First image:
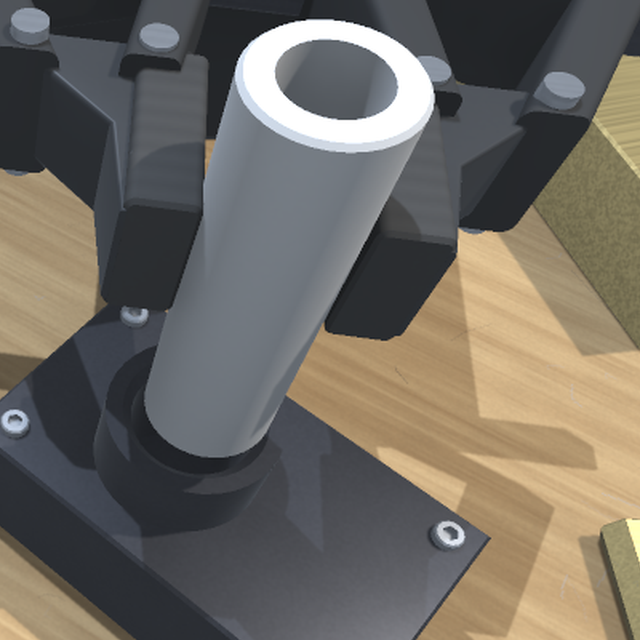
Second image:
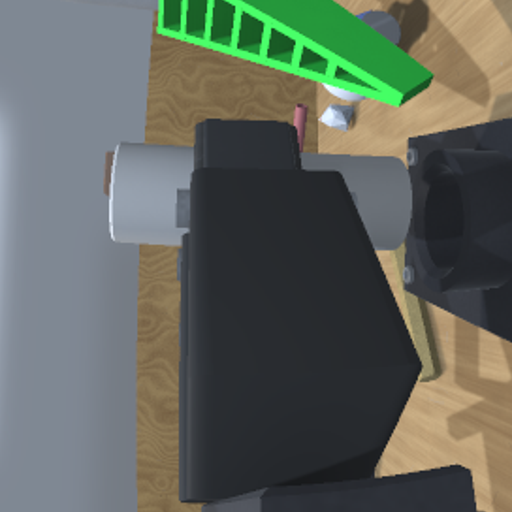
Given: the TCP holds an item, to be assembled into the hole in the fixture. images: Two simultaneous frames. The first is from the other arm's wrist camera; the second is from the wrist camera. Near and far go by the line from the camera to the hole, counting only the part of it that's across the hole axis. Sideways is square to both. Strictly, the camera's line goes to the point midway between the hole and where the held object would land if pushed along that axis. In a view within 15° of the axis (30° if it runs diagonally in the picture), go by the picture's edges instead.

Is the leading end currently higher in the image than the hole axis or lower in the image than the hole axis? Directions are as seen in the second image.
higher
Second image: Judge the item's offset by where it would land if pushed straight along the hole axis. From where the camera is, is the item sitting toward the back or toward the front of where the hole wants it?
back
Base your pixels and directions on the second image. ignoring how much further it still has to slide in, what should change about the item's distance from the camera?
make it closer
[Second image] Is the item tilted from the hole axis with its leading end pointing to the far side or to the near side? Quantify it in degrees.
far side, 2 degrees
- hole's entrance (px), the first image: (196, 414)
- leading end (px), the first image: (207, 403)
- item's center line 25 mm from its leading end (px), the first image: (255, 283)
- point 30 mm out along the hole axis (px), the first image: (255, 280)
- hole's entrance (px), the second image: (436, 221)
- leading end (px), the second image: (392, 203)
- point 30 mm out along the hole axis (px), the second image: (286, 222)
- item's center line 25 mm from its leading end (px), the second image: (266, 200)
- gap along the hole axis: 0.0087 m
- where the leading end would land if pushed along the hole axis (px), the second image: (432, 203)
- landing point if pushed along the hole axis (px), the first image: (193, 435)
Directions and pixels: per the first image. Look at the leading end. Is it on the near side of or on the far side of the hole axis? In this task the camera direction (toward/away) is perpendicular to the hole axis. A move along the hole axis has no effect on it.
near side
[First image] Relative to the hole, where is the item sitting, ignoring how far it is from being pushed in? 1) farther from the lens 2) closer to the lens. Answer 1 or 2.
2
